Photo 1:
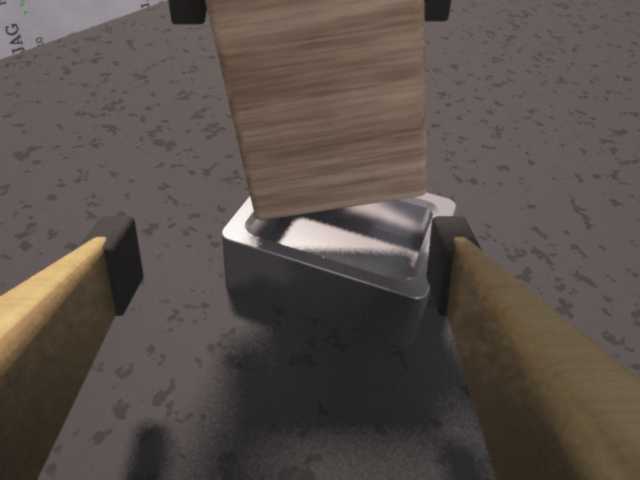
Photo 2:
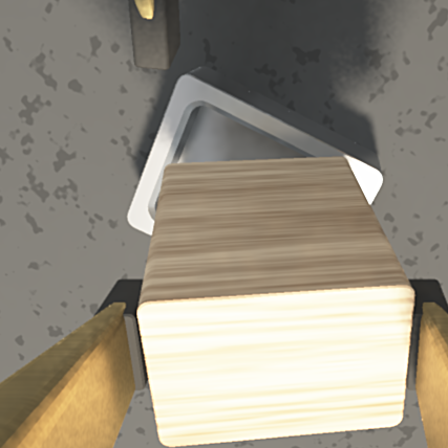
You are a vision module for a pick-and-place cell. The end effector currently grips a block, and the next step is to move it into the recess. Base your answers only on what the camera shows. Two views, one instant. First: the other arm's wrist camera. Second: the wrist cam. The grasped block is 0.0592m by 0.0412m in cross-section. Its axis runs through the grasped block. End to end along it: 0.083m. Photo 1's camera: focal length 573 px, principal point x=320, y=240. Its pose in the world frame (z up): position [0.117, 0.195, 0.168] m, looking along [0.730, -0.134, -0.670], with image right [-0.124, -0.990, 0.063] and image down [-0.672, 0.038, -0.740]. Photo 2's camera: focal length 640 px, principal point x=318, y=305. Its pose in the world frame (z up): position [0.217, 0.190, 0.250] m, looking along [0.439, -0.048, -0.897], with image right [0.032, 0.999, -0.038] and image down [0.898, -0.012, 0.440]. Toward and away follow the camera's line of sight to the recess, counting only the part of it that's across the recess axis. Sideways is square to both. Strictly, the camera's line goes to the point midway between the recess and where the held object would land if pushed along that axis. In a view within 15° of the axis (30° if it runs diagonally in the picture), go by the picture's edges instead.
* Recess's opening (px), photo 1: x=344, y=217
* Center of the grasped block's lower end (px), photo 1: x=334, y=178
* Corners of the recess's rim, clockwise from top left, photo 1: x=292, y=166, x=436, y=206, x=408, y=279, x=245, y=228
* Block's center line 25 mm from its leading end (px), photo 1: x=327, y=115
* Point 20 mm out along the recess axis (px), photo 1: x=349, y=174
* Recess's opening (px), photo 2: x=252, y=199
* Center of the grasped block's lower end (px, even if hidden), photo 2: x=260, y=218
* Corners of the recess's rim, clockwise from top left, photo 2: x=194, y=102, x=357, y=184, x=303, y=285, x=149, y=214
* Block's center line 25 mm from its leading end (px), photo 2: x=265, y=253
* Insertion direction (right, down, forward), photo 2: [0.04, -0.44, 0.90]
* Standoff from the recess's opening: 1.76 cm
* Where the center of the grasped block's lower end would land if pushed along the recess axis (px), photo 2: x=266, y=203
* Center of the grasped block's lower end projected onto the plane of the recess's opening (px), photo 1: x=331, y=215
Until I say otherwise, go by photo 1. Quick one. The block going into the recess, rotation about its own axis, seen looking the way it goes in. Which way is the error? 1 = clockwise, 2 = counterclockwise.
2
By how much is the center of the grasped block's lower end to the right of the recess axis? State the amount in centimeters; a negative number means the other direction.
-0.52
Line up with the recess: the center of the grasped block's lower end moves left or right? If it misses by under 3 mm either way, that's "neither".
Right
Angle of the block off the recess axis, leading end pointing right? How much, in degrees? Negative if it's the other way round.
11.0
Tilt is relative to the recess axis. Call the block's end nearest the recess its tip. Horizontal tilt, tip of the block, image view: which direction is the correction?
Left
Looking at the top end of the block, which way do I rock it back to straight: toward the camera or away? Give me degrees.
Toward the camera, 4.6°
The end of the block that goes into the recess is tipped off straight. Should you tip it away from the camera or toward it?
away
